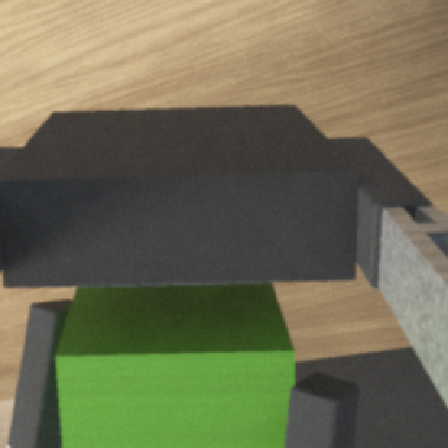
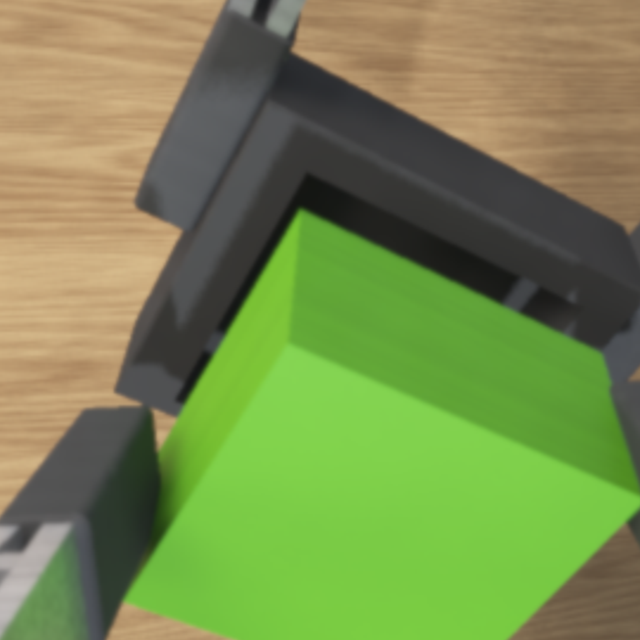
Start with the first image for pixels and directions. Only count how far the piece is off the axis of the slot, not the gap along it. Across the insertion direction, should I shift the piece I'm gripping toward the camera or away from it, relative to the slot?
I should shift it away from the camera.

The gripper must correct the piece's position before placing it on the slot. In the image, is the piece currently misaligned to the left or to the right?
To the left

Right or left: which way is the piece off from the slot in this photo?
It's off to the left.
